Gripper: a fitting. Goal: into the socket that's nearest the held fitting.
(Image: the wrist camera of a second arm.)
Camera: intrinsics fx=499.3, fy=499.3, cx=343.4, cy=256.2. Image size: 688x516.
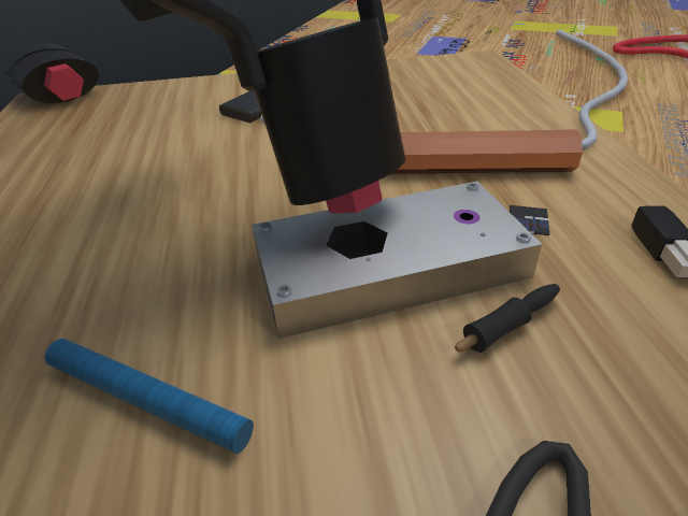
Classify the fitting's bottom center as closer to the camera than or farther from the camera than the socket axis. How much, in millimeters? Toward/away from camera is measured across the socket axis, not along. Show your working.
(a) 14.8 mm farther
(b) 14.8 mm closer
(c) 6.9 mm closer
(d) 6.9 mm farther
Bottom at [355, 202], socket at [357, 239]
Gap along the axis ≈ 9.5 mm
Pushed straight in, it lands at [355, 219]
Its miss has a component of 19.3 px farther from the camera
Scale that way ≈ 1.3 px/mm
Offset = 19.3 / 1.3 = 14.8 mm
Answer: a

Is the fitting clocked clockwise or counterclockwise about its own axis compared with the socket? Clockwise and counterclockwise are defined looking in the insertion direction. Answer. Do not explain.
counterclockwise

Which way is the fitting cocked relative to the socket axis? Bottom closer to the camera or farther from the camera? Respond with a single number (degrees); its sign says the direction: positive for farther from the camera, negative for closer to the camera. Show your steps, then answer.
If it were straight, the fitting would be seen about 58° from end-on
It's seen about 70° from end-on
Its top leans 70 - 58 = 12° farther from the camera, so its bottom points closer to the camera
Answer: -12

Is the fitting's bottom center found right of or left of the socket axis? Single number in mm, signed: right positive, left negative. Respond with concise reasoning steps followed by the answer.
Bottom at [355, 202], socket at [357, 239]
Gap along the axis ≈ 9.5 mm
Pushed straight in, it lands at [355, 219]
Its miss has a component of 1.0 px left
Scale that way ≈ 2.25 px/mm
Offset = 1.0 / 2.25 = 0.4 mm
Answer: -0.4

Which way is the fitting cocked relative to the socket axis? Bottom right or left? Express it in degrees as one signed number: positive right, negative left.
12

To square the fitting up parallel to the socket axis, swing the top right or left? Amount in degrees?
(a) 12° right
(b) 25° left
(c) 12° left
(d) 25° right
a
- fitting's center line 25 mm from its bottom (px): [341, 148]
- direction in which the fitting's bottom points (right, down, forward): [0.24, 0.87, 0.43]
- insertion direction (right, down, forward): [0.04, 0.78, 0.62]
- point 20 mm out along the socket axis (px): [356, 199]
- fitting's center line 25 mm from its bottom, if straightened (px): [354, 150]
